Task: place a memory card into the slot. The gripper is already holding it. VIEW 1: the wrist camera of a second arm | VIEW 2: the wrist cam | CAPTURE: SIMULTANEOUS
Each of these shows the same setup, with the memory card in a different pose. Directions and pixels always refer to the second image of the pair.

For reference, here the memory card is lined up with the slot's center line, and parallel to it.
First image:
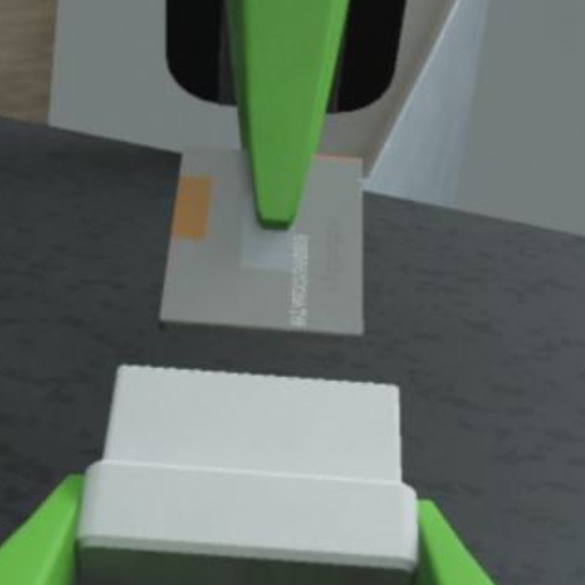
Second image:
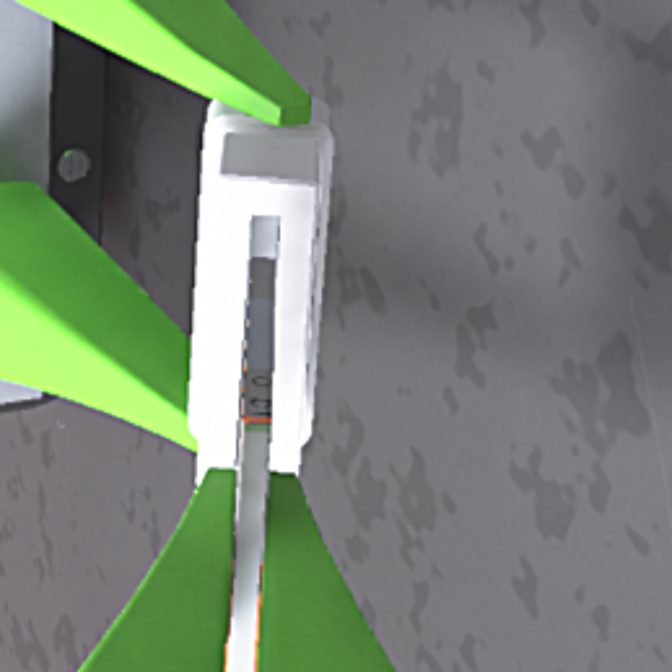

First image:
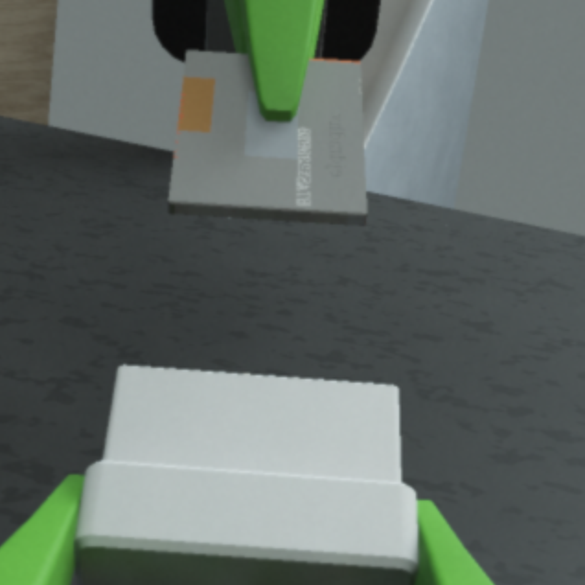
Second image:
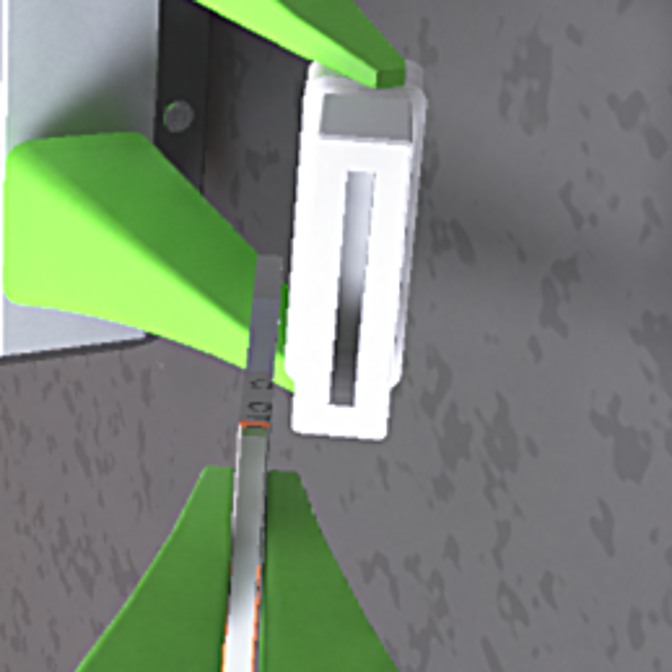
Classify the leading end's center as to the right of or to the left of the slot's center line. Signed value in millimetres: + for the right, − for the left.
-7.1
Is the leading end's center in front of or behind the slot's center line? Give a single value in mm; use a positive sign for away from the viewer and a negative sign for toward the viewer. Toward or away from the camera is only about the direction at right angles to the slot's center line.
0.0
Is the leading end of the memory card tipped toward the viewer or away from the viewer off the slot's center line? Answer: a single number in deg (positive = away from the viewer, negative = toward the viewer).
1
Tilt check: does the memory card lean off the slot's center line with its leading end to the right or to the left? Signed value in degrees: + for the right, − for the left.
-2
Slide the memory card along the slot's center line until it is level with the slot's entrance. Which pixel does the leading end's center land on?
(277, 283)
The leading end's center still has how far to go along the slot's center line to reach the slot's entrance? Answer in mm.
23.0 mm

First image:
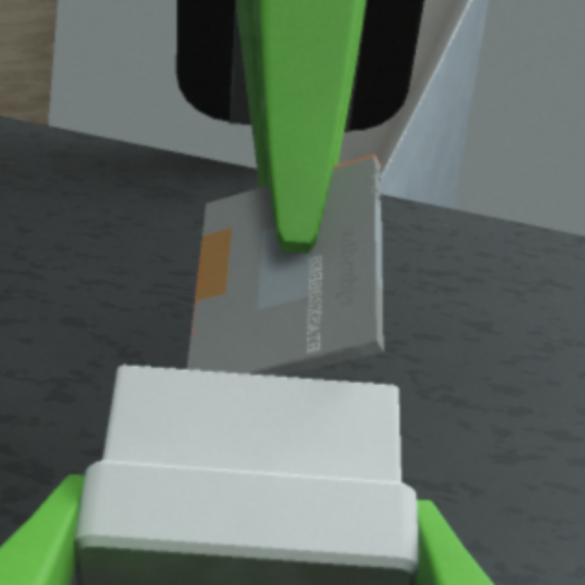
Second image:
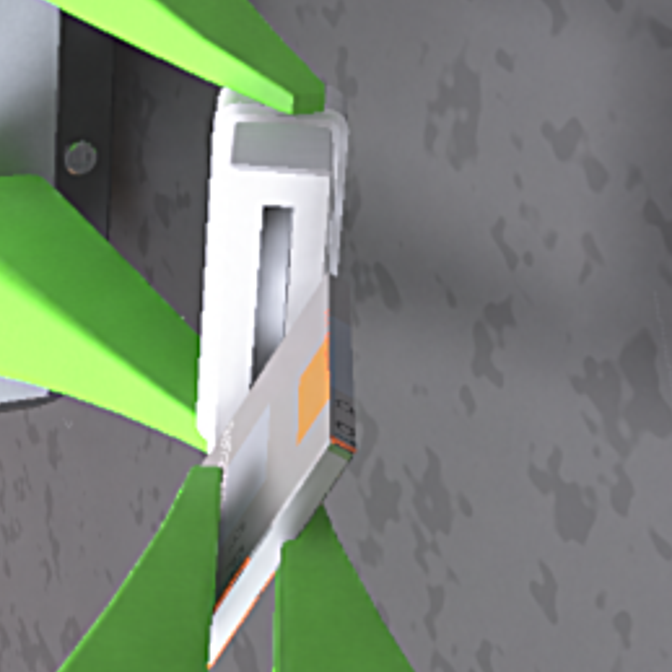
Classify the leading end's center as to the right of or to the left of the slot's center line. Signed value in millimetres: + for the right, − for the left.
-0.2
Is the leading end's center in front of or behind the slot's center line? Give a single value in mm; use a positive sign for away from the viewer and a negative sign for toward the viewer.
2.7
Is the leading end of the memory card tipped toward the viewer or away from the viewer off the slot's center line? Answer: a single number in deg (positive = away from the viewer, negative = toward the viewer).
0
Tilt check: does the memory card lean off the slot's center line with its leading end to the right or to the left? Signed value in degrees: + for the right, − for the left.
1
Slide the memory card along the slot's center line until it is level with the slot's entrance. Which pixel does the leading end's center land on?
(265, 369)
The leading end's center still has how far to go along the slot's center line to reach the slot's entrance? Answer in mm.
4.4 mm
